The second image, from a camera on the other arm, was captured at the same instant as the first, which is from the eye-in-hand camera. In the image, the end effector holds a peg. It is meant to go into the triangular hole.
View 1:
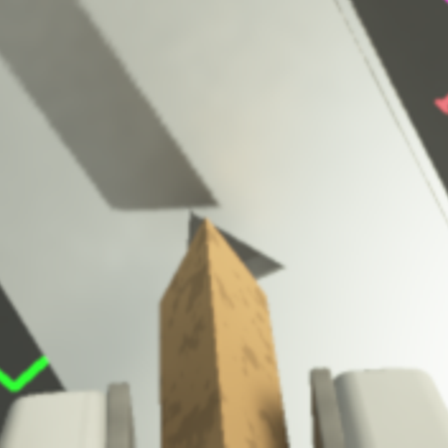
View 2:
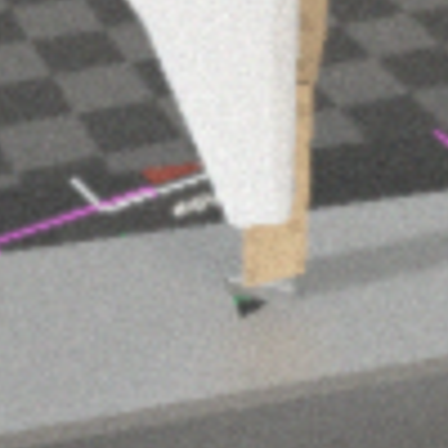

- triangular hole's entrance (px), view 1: (218,263)
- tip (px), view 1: (210,268)
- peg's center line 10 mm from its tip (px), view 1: (217,361)
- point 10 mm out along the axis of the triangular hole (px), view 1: (223,353)
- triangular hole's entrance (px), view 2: (252,294)
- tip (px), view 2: (267,271)
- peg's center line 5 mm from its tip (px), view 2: (267,237)
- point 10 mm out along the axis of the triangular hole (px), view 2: (251,226)
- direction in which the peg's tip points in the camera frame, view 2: [-0.06, 0.75, 0.66]
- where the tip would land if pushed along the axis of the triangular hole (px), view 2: (267,292)
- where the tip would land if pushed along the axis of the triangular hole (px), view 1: (208,243)
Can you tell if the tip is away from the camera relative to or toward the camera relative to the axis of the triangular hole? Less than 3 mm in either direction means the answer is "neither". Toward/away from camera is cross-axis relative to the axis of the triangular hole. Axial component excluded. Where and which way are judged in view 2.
neither
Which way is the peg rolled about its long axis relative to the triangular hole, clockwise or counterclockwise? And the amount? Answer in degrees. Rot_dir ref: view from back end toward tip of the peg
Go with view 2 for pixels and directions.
22° clockwise
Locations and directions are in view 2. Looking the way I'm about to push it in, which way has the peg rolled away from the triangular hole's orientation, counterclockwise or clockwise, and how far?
Clockwise, 22°.
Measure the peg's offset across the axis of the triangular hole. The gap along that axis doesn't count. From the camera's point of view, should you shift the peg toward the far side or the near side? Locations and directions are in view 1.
The far side
